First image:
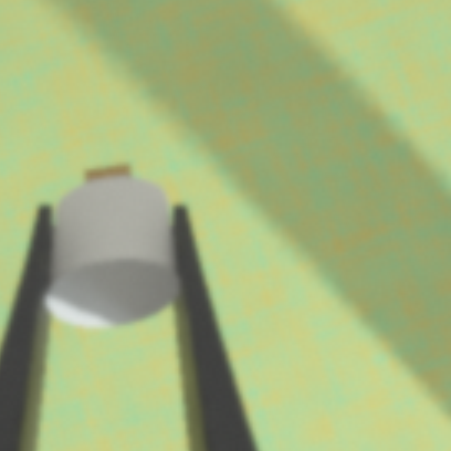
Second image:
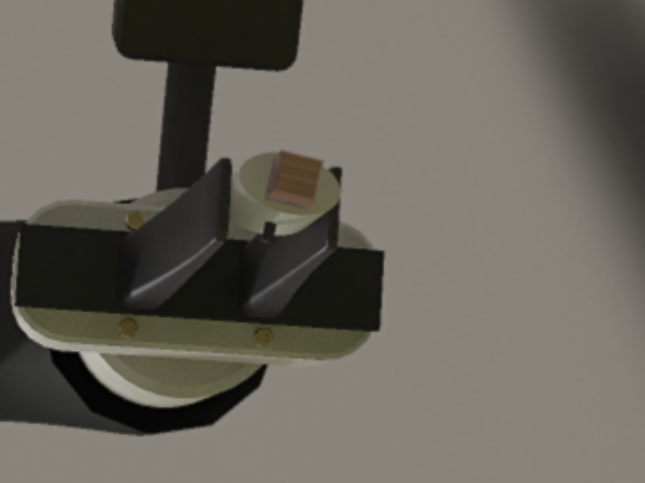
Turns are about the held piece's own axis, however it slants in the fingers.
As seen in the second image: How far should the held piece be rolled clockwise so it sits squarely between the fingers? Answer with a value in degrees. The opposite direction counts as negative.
-9
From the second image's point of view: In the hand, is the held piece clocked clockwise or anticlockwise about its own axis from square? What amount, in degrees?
Clockwise, 9°
